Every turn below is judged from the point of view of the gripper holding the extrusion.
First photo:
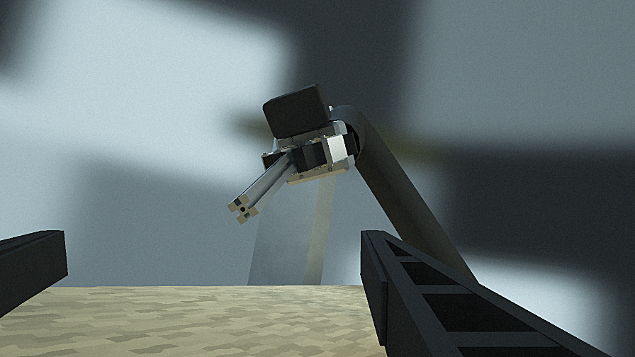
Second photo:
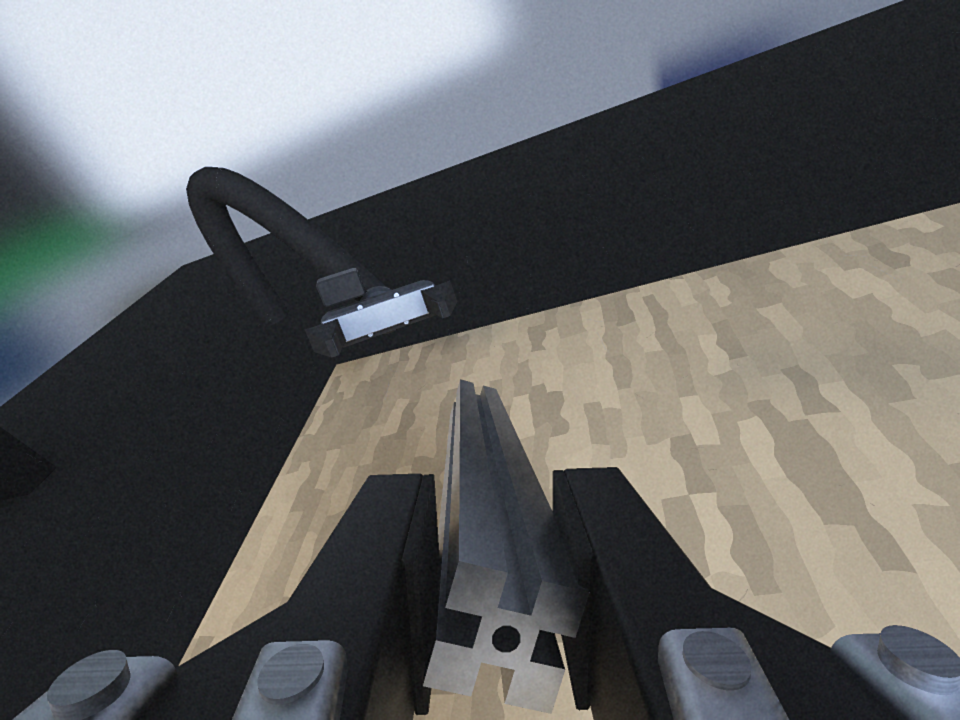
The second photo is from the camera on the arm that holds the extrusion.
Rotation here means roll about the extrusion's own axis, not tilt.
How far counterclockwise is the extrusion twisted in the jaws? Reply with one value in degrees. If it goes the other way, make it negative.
-17.7
